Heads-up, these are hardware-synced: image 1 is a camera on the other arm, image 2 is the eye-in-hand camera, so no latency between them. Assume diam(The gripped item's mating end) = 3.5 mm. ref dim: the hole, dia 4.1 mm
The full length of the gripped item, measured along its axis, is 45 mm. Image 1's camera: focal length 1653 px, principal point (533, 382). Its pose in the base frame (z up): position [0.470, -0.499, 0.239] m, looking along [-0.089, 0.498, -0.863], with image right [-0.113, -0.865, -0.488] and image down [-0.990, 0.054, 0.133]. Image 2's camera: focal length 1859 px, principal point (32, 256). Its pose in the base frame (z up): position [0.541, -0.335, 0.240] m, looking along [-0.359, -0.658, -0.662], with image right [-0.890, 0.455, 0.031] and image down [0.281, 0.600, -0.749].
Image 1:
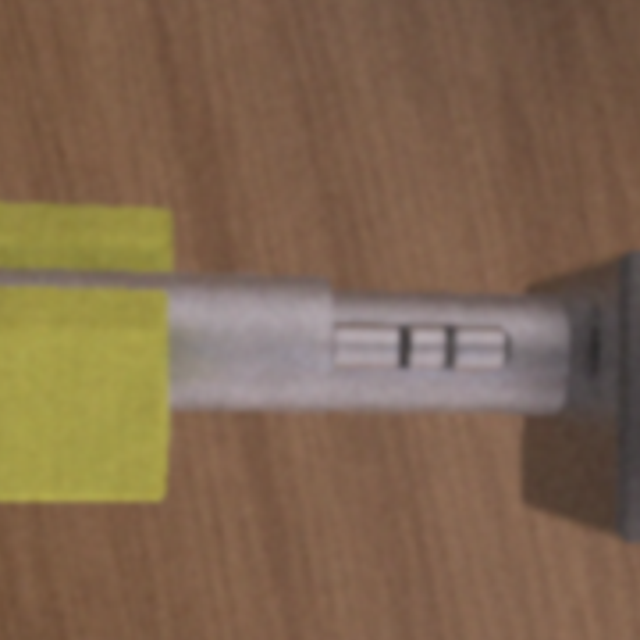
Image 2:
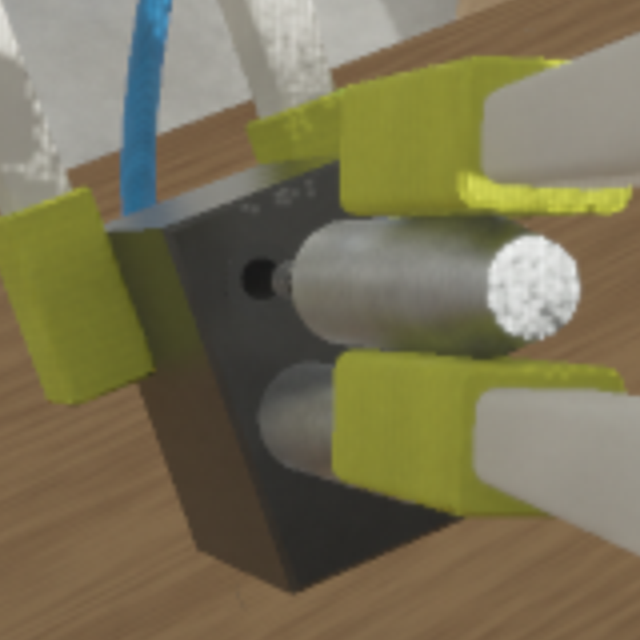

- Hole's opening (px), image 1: (595, 351)
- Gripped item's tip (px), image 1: (507, 348)
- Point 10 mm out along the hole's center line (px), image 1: (469, 348)
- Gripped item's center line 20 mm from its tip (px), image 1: (246, 342)
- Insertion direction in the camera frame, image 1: [0.98, 0.02, 0.21]
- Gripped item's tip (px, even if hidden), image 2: (287, 280)
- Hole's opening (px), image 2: (261, 279)
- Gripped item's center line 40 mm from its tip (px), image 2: (499, 286)
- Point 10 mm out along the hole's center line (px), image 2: (300, 280)
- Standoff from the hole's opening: 7.0 mm
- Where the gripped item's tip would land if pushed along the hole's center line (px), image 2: (260, 280)
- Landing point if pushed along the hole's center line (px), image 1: (594, 349)
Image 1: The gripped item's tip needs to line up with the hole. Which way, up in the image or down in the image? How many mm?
Down, 0.1 mm
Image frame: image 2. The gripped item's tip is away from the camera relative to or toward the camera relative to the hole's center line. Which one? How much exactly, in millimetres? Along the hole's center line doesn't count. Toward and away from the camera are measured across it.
Toward, 0.1 mm
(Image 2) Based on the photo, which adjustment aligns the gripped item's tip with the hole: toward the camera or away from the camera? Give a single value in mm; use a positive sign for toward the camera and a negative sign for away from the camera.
-0.1
